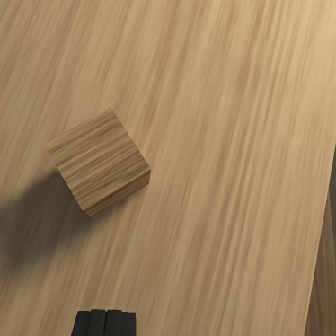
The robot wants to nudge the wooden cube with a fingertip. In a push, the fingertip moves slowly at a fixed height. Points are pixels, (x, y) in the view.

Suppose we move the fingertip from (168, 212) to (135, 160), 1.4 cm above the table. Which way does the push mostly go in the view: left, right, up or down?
up

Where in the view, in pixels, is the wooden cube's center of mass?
(101, 166)

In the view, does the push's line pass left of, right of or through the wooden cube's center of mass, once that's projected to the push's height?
Right of it

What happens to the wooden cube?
It slides, and turns counterclockwise by about 30° (seen from above).
